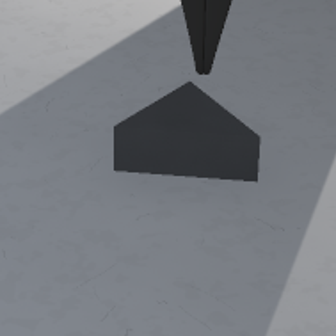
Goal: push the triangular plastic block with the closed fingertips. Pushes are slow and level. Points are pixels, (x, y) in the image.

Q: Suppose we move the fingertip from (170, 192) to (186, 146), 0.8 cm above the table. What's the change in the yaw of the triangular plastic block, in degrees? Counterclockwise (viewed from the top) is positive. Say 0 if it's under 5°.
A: 0

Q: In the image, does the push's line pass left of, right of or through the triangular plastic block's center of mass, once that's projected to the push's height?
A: Through it

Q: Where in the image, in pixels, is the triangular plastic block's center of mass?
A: (186, 135)

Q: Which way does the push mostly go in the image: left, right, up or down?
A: up
